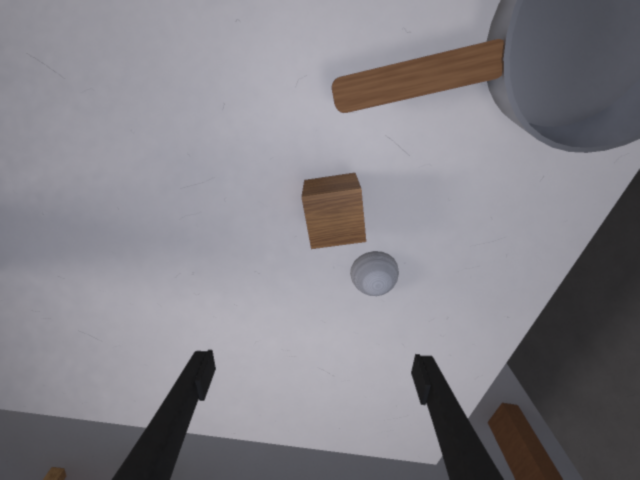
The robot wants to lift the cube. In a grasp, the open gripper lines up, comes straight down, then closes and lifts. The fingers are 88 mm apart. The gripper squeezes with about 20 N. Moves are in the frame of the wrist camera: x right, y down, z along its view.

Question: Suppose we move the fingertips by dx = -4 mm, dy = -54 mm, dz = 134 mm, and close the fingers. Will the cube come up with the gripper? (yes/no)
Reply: no

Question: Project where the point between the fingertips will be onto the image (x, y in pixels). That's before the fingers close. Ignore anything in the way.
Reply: (312, 239)

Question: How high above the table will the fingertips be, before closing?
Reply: 20 mm

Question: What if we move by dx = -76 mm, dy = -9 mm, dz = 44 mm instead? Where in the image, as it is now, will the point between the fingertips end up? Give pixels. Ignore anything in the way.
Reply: (184, 316)

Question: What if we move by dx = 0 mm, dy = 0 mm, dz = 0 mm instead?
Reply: (313, 361)

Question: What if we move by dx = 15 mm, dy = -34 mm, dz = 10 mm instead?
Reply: (346, 281)

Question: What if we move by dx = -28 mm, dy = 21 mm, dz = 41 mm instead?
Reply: (266, 370)

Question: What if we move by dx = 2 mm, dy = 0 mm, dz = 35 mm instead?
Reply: (319, 336)

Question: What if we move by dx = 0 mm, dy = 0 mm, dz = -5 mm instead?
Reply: (313, 365)

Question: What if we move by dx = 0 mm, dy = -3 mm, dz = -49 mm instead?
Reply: (310, 418)

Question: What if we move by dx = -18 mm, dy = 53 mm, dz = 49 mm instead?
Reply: (285, 417)
